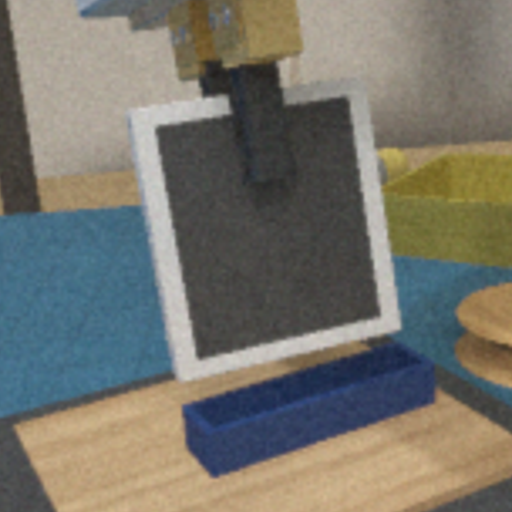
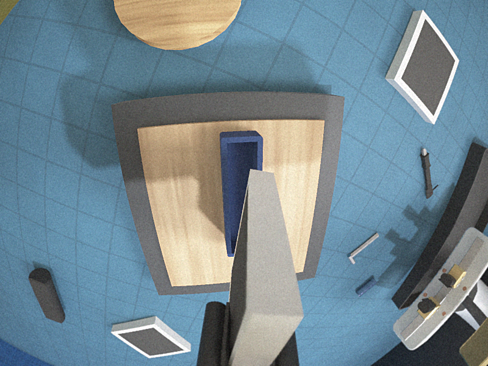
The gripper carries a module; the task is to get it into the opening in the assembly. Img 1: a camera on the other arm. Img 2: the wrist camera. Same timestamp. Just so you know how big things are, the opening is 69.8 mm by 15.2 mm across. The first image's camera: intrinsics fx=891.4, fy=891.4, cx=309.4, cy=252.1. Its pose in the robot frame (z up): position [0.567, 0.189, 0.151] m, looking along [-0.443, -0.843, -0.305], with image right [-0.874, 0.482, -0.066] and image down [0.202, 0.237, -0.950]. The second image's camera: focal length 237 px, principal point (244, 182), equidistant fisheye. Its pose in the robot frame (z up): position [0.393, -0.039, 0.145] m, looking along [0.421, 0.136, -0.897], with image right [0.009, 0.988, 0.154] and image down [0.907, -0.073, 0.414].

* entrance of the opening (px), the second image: (243, 204)
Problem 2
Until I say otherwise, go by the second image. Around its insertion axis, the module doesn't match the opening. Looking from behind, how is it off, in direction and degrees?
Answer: Clockwise by 10°
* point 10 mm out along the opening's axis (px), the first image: (309, 352)
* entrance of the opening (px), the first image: (312, 383)
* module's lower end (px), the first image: (289, 351)
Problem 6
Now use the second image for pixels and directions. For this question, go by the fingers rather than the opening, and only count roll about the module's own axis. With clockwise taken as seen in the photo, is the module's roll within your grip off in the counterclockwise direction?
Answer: No
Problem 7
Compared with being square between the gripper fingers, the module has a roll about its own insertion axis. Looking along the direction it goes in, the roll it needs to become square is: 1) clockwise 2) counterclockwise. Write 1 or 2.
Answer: 2
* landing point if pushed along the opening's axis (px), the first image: (292, 391)
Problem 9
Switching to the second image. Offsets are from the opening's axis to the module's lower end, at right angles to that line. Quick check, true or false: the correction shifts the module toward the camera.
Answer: True
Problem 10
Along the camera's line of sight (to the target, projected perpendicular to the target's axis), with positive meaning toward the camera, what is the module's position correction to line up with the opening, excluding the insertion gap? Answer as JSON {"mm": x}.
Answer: {"mm": 7.4}
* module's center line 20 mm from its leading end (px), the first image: (278, 283)
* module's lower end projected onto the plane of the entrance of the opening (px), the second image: (245, 215)
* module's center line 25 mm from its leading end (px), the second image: (249, 262)
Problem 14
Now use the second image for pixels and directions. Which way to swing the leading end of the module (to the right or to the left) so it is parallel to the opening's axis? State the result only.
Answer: left
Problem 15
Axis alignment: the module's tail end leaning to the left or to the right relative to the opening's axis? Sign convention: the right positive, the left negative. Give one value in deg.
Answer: -10
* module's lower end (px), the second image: (249, 228)
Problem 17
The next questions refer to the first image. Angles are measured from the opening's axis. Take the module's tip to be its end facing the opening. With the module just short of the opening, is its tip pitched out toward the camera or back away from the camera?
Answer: Out toward the camera
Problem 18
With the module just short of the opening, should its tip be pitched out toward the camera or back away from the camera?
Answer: Back away from the camera
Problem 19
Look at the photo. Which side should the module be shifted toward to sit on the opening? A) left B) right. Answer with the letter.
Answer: B
